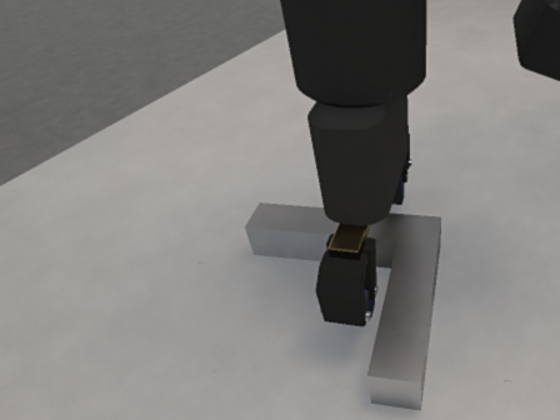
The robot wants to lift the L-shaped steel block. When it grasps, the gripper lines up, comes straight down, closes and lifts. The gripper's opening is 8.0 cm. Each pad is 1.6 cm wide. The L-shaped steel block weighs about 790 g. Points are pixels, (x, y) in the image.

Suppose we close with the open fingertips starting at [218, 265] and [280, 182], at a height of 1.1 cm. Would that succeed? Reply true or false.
false
